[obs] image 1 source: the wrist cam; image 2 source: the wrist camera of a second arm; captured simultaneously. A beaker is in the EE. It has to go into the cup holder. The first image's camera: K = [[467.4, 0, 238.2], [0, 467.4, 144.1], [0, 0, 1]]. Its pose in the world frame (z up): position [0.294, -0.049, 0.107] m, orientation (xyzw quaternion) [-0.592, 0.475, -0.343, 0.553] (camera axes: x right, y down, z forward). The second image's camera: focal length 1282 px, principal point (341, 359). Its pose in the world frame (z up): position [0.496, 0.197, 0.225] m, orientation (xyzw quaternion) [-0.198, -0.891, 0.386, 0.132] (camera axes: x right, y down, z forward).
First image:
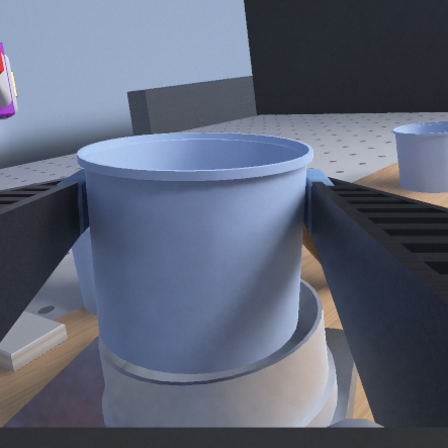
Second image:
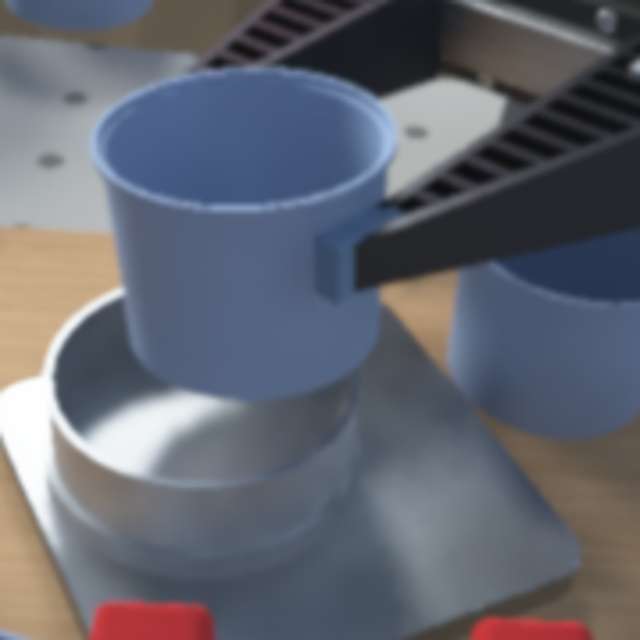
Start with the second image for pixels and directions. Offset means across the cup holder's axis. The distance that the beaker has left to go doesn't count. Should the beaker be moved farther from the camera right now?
No
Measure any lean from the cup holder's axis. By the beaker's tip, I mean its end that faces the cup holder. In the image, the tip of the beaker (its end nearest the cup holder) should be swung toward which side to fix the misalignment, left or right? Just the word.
left
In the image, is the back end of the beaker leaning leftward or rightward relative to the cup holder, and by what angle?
Leftward, 4.6°
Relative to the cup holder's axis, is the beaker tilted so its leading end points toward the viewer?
Yes
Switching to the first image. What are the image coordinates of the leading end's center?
(199, 311)
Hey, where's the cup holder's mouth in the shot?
(211, 311)
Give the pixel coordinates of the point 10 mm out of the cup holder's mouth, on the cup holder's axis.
(207, 281)
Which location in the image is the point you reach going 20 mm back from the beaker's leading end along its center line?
(198, 242)
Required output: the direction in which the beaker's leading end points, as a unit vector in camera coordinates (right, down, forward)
[0.00, 0.99, 0.16]
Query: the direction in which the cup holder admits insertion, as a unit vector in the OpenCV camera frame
[0.12, 0.98, 0.15]
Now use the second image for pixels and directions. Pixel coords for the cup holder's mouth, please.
(204, 371)
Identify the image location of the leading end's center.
(254, 323)
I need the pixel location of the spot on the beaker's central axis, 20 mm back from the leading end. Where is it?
(250, 245)
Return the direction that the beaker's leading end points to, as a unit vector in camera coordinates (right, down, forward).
[0.00, 0.80, 0.60]
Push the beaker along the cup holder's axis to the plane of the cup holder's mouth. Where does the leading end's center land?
(253, 348)
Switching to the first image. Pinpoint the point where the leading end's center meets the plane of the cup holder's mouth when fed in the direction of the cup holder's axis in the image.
(203, 336)
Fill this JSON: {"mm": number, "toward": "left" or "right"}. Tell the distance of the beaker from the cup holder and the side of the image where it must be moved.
{"mm": 3.3, "toward": "right"}
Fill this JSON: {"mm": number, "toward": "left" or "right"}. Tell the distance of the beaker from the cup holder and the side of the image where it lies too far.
{"mm": 3.3, "toward": "left"}
